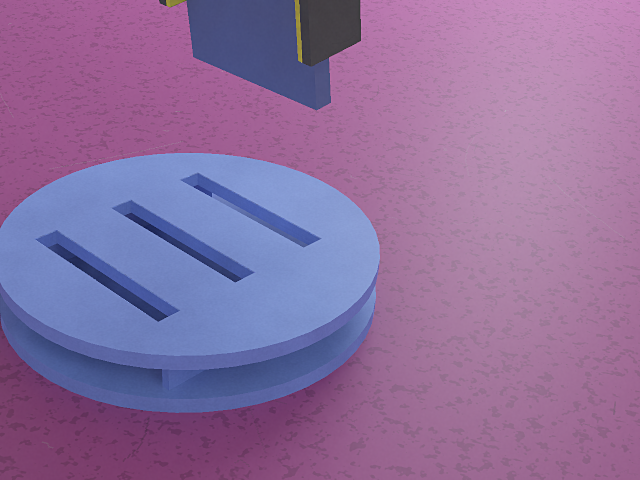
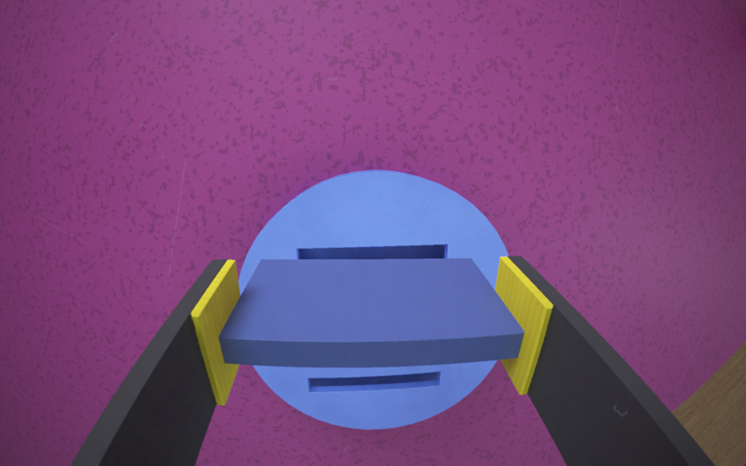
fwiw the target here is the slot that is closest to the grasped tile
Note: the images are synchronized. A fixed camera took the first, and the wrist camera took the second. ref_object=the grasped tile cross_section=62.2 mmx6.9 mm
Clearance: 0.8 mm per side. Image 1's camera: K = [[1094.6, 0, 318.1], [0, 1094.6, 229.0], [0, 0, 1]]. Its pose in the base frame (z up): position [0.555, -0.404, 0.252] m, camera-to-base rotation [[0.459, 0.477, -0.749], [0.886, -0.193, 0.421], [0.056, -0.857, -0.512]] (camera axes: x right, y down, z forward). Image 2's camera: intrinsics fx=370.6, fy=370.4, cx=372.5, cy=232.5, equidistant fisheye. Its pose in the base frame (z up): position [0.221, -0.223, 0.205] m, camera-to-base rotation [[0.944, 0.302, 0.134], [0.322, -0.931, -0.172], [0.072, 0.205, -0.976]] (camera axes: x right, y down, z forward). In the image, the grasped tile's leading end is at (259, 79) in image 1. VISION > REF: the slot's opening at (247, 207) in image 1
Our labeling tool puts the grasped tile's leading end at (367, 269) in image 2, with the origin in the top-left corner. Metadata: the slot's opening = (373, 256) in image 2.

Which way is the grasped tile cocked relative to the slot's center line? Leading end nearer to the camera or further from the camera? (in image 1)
Further
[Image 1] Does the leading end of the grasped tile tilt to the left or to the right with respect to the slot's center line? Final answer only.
Right
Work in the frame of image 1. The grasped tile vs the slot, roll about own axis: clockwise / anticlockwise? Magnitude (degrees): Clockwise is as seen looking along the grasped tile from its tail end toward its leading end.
1 deg clockwise
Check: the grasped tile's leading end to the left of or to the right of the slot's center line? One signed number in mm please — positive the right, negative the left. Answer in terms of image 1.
2.7
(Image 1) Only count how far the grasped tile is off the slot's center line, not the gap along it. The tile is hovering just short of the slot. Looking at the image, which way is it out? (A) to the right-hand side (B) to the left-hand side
A
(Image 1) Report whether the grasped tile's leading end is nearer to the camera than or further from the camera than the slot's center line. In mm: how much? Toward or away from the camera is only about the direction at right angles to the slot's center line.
9.9 mm further
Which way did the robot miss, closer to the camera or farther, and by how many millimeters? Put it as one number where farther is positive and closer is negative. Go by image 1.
+9.9 mm
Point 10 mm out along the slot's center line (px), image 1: (248, 183)
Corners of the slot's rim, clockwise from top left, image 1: (180, 179), (197, 172), (320, 238), (303, 247)
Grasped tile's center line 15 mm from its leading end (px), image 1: (255, 39)
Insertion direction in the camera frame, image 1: [-0.06, 0.86, 0.51]
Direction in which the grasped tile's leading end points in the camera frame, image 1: [0.05, 0.82, 0.57]
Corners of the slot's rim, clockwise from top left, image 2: (296, 248), (447, 244), (447, 263), (298, 268)
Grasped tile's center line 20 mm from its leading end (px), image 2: (370, 303)
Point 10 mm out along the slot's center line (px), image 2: (375, 263)
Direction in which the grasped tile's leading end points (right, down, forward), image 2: [-0.05, -0.32, 0.94]
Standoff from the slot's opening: 45.7 mm
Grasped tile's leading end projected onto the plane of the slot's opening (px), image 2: (360, 236)
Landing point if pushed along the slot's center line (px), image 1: (255, 194)
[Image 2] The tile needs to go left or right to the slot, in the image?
Right
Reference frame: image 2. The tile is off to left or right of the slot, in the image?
Left
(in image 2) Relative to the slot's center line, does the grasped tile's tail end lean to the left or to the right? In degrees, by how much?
1 deg left
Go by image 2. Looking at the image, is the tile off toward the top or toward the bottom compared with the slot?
It's off toward the top of the image.
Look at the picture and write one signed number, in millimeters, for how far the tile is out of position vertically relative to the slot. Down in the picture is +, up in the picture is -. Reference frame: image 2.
-8.8 mm
